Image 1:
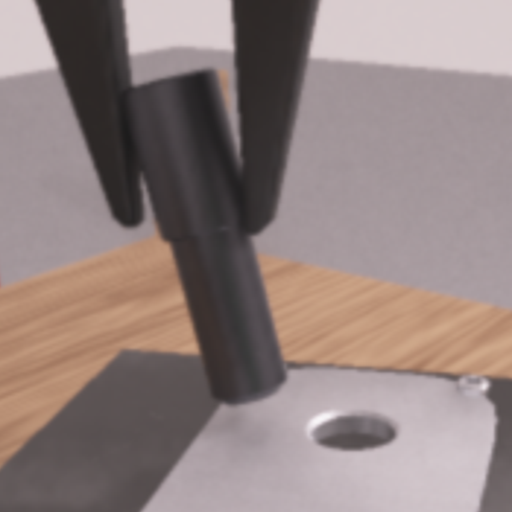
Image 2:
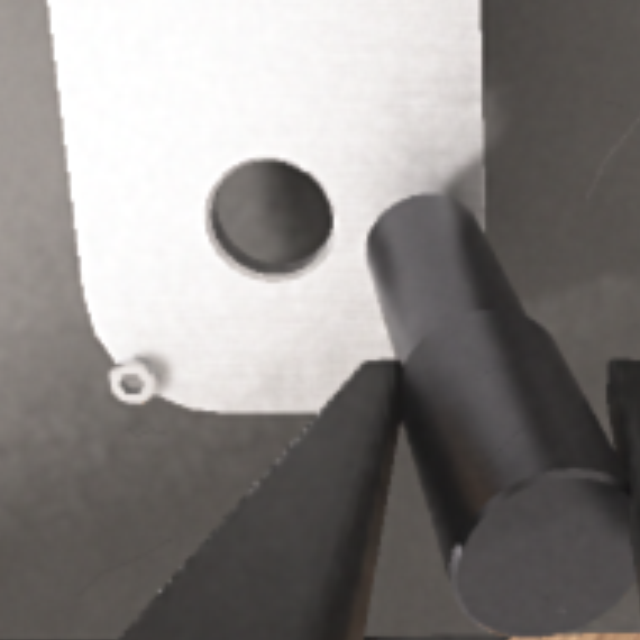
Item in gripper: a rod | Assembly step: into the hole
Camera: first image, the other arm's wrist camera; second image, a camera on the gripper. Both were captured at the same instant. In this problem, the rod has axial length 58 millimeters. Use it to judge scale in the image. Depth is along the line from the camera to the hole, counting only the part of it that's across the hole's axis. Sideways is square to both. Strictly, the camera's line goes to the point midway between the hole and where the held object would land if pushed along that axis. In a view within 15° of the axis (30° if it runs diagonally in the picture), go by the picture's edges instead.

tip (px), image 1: [252, 395]
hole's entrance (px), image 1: [353, 429]
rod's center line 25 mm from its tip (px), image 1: [217, 264]
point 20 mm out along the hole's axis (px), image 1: [352, 327]
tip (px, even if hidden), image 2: [421, 241]
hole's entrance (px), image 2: [271, 220]
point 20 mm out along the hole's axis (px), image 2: [238, 283]
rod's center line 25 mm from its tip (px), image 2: [466, 348]
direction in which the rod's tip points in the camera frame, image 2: [-0.25, -0.38, 0.89]
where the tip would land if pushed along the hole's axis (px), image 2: [424, 228]
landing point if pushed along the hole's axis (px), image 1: [253, 417]
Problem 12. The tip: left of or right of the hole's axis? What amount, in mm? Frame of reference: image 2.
right, 18.7 mm
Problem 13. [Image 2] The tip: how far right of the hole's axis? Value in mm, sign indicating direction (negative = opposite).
+18.7
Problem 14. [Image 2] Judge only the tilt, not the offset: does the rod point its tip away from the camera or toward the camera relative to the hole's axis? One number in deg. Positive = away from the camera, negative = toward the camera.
-0.9
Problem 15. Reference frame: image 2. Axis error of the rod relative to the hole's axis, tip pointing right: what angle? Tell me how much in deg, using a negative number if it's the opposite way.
-15.7
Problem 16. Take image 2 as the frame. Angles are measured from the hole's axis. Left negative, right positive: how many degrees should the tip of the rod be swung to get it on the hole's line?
15.7°
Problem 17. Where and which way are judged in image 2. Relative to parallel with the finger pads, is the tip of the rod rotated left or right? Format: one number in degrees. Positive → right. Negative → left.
-14.5
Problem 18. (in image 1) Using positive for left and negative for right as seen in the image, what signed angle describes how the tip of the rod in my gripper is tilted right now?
-12.3°
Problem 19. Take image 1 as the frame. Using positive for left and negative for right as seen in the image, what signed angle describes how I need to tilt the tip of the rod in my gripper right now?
12.3°
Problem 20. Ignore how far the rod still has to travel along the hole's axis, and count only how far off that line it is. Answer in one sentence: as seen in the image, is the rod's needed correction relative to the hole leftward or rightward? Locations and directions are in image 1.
Its needed correction is rightward.
